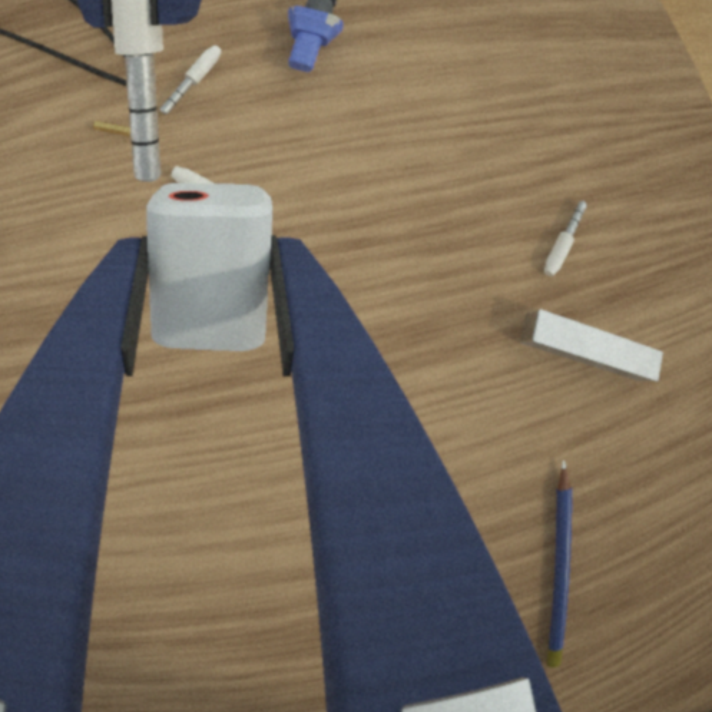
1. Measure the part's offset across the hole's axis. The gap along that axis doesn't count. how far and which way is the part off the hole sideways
9.4 mm left
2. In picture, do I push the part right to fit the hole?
Yes
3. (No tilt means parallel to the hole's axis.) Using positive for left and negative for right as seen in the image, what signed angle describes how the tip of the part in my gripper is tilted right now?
-3°
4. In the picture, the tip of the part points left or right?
right
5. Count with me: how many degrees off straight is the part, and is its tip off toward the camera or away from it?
6 degrees, away from the camera.
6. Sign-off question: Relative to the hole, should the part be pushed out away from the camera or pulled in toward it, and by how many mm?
In toward the camera, 5.0 mm
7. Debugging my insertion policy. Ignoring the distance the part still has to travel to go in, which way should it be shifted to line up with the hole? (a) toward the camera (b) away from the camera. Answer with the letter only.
a
